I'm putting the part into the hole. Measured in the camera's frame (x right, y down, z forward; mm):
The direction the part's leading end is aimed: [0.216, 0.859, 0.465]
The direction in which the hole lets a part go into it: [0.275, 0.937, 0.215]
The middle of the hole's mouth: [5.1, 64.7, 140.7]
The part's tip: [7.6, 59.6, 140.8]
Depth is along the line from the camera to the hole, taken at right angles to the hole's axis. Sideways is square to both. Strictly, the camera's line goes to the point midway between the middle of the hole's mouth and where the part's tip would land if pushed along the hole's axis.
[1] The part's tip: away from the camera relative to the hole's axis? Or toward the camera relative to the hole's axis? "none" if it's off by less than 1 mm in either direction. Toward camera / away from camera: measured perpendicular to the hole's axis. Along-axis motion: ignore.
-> none
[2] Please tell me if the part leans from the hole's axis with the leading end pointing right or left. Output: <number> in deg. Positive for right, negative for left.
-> -1
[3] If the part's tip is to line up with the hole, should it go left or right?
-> Left
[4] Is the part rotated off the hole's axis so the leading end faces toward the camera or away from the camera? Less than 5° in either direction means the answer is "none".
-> Away
